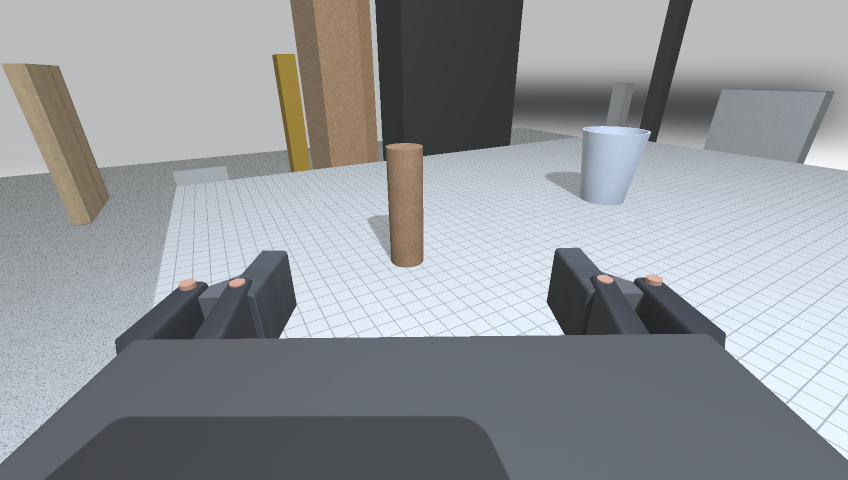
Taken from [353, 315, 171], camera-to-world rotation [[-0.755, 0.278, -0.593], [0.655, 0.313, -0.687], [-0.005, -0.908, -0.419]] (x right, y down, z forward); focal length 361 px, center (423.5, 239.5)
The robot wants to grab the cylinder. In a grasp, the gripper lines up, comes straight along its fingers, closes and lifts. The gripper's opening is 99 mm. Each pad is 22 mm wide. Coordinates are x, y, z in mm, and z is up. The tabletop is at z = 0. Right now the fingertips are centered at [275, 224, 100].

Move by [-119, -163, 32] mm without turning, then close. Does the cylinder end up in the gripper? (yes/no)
no

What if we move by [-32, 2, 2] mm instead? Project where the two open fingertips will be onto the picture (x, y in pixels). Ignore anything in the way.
[366, 252] and [596, 250]

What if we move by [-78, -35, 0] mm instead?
[399, 209] and [570, 208]

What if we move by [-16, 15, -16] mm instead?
[352, 316] and [599, 313]
